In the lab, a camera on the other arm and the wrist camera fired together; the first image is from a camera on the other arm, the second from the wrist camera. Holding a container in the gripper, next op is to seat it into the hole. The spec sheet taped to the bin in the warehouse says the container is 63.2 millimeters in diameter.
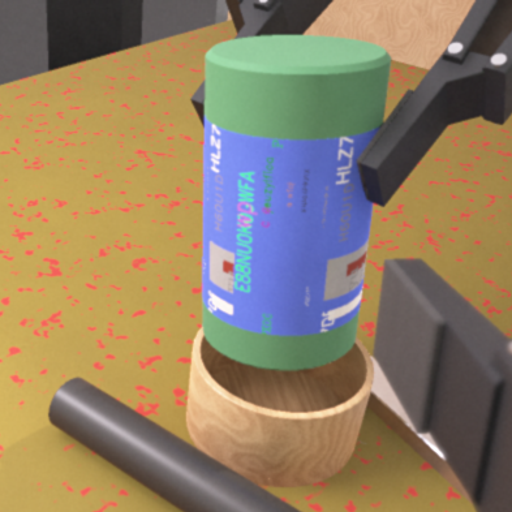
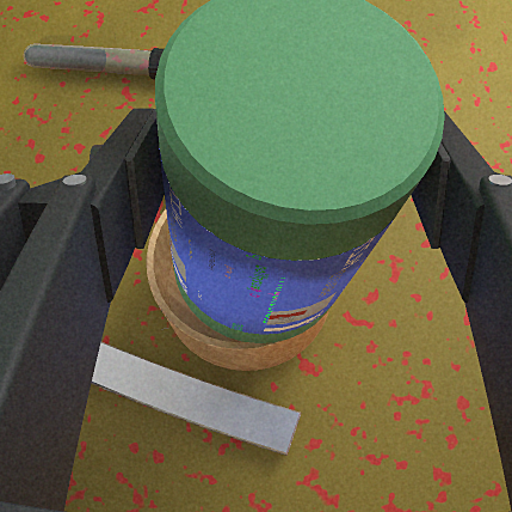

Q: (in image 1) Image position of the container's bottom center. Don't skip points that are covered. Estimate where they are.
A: (278, 331)
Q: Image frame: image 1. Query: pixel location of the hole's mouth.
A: (282, 355)
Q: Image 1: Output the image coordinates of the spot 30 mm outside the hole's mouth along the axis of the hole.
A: (294, 295)
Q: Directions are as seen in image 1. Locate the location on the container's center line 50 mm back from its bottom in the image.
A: (285, 219)
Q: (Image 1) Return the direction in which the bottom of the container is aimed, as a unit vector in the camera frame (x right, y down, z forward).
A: [0.01, 0.87, 0.49]
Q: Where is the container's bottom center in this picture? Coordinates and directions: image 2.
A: (258, 261)
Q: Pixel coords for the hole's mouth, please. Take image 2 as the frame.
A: (241, 255)
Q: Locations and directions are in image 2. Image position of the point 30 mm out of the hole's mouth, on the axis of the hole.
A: (235, 222)
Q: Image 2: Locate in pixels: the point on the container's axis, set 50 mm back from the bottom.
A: (273, 205)
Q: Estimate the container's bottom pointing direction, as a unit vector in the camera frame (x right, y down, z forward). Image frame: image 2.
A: [-0.13, 0.49, 0.86]
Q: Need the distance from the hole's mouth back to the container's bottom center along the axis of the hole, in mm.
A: 6.0 mm
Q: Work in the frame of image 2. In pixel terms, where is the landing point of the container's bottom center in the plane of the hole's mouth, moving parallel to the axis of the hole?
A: (259, 267)
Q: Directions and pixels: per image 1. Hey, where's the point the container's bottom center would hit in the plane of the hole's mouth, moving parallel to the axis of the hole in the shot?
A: (276, 342)
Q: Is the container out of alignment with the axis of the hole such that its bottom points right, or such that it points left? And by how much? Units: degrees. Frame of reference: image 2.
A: Left, 7°
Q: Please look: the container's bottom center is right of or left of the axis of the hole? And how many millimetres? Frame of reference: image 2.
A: Right, 6.2 mm
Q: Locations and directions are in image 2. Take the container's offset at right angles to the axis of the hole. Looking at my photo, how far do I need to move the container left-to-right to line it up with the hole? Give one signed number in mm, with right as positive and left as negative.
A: -6.2 mm
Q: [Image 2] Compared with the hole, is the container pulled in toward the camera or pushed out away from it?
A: Pulled in
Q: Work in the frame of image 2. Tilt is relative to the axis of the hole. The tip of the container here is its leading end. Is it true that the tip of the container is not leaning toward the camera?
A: Yes
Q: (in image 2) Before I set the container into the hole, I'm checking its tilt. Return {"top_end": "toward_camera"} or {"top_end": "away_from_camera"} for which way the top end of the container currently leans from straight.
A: {"top_end": "toward_camera"}
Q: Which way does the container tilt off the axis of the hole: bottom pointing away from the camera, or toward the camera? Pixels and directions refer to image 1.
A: Toward
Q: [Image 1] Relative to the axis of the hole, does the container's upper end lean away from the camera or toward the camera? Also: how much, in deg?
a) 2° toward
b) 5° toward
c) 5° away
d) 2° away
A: c
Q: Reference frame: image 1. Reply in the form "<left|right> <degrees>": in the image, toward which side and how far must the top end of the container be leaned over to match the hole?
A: right 5
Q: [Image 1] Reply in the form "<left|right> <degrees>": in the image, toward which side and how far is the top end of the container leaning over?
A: left 5
